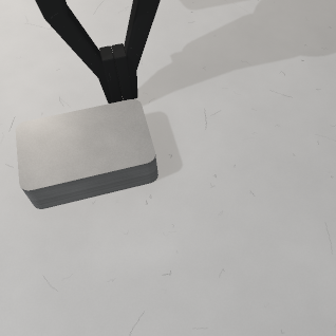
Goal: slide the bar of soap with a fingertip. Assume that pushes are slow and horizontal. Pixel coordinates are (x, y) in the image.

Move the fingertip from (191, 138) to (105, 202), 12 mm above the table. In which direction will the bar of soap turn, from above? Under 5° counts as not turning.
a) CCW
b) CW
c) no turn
b
